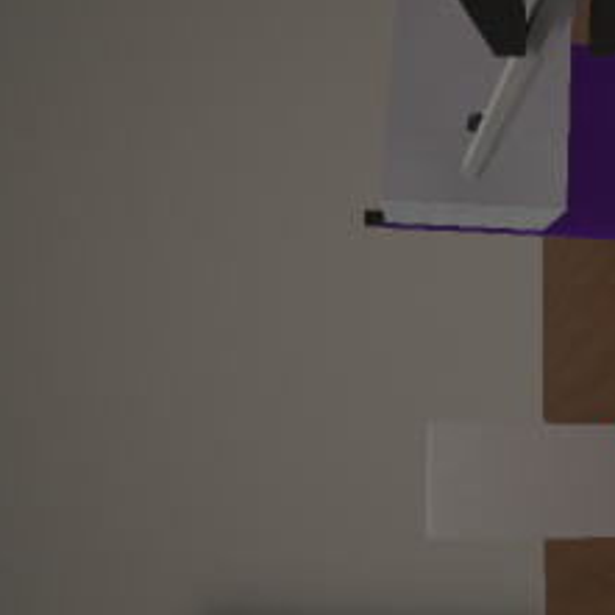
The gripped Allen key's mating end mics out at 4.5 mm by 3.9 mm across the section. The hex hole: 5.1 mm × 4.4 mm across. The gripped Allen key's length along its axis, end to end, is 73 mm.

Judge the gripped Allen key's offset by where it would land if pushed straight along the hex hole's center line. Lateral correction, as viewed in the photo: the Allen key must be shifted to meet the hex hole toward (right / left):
Right
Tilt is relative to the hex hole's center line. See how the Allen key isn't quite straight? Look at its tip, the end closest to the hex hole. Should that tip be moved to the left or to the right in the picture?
Right
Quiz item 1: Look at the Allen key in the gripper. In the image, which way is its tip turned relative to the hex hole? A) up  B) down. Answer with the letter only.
B
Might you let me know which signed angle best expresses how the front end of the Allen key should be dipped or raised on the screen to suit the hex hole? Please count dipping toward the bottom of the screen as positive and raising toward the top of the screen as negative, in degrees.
-6°
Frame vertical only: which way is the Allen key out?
Toward the bottom
